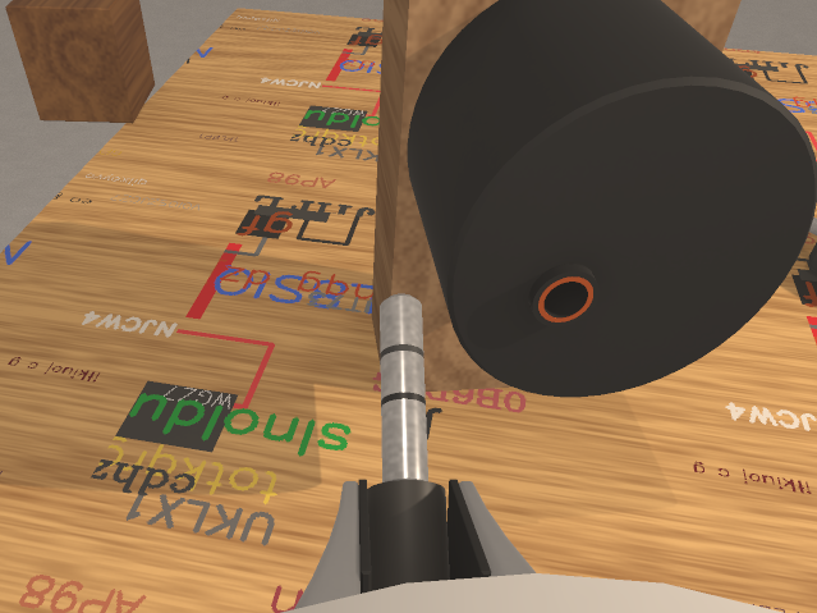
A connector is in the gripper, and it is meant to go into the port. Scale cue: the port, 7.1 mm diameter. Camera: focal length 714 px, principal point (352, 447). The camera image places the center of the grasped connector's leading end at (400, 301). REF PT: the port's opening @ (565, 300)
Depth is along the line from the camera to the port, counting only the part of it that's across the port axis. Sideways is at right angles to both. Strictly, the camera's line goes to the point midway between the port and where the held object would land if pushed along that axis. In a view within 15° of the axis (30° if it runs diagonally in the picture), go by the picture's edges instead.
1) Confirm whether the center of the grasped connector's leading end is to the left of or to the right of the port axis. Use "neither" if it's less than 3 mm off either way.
Left

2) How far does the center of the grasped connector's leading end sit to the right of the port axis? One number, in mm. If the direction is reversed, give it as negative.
-23.6

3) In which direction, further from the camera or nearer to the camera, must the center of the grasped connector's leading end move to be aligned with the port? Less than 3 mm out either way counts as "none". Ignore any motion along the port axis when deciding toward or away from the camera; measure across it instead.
Further

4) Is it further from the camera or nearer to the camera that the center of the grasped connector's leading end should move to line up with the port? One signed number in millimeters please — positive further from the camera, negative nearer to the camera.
13.6

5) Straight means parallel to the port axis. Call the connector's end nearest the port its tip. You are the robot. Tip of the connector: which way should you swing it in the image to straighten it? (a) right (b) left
b

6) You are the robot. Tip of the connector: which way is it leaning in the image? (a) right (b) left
a

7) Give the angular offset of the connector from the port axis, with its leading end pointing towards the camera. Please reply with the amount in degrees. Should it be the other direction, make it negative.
18

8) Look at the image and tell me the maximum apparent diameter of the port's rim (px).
47

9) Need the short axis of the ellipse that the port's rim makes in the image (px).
33

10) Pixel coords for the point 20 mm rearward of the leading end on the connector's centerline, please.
(403, 424)

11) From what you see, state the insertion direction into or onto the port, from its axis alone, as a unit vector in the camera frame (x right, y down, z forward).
[-0.09, -0.74, 0.67]

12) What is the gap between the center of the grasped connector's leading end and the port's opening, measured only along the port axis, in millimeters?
2.4

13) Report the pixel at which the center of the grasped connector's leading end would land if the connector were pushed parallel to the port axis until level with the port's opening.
(398, 292)
